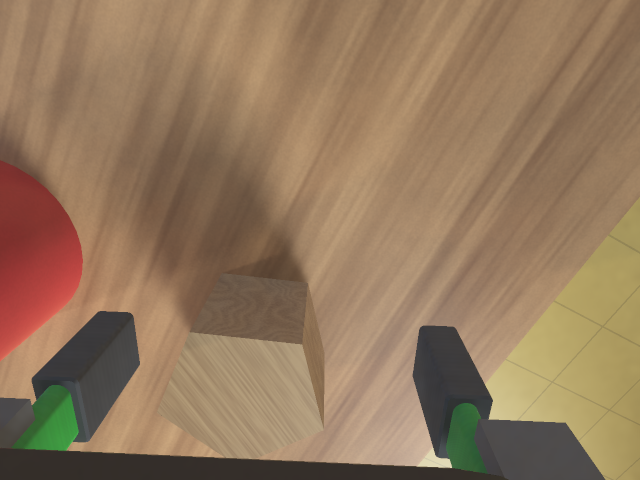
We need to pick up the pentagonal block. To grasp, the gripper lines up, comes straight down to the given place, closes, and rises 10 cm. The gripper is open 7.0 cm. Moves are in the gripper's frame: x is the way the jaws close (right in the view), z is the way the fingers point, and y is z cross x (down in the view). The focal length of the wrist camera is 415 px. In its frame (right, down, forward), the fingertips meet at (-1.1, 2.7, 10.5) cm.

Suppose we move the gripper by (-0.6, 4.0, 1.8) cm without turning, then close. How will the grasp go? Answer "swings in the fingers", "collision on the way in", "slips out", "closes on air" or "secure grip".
slips out

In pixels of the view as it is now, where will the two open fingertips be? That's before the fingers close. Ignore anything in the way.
(157, 412) and (371, 422)

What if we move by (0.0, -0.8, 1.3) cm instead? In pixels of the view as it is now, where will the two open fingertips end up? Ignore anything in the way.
(155, 287) and (409, 298)
